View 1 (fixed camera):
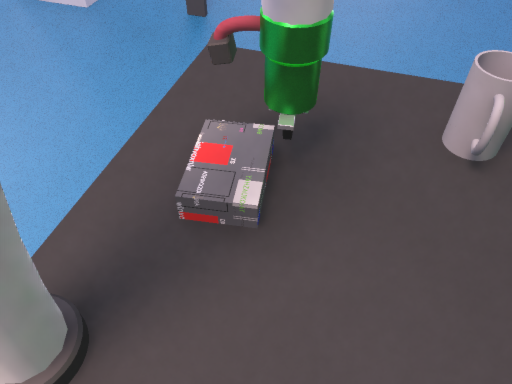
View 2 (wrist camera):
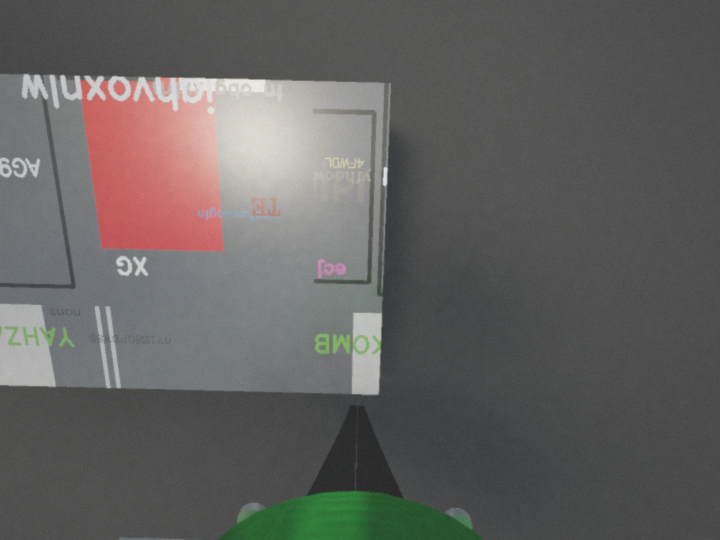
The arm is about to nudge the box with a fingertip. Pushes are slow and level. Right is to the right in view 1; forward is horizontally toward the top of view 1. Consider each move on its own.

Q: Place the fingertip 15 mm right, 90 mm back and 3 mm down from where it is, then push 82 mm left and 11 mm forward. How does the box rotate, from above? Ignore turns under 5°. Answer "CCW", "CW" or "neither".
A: CW

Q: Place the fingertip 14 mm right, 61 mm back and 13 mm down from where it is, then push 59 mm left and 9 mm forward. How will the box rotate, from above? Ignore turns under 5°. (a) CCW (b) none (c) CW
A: b

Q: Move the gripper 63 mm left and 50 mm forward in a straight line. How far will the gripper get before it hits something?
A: About 13 mm
